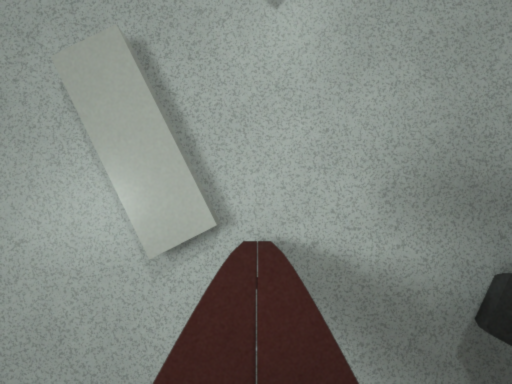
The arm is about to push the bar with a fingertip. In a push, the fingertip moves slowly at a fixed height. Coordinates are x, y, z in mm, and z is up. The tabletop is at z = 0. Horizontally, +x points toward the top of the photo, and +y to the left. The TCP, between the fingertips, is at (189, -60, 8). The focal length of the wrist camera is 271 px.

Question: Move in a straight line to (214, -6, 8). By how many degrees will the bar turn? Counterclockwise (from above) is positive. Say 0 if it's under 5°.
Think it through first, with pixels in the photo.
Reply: The push goes from (257, 244) to (168, 203).
In the photo, it goes mostly left.
The center of mass is at (138, 142).
The push's line passes below the center of mass.
Pushing left, below the center of mass, turns it clockwise.
Answer: -12
